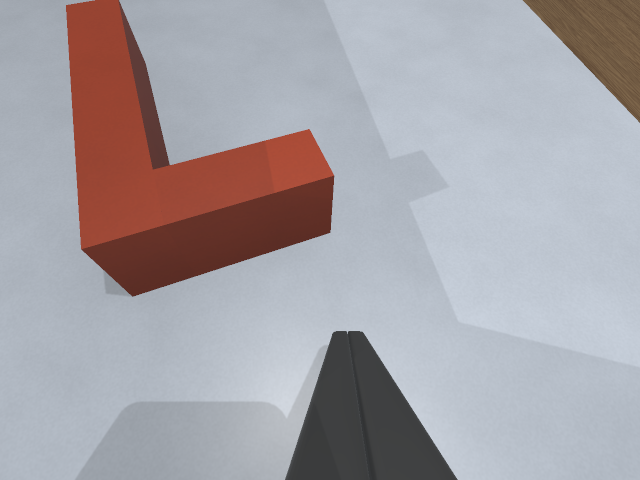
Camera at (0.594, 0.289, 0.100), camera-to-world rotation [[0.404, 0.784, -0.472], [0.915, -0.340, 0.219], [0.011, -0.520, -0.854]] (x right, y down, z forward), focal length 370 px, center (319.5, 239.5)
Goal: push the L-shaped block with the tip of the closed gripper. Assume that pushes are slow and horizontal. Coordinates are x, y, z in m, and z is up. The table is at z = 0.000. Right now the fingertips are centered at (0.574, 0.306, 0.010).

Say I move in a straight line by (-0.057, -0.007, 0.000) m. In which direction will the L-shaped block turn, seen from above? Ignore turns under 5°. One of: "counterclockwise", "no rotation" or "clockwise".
counterclockwise

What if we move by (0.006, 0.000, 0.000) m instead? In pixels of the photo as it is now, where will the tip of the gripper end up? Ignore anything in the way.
(357, 366)

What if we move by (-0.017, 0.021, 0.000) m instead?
(389, 257)

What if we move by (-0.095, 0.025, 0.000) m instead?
(297, 87)
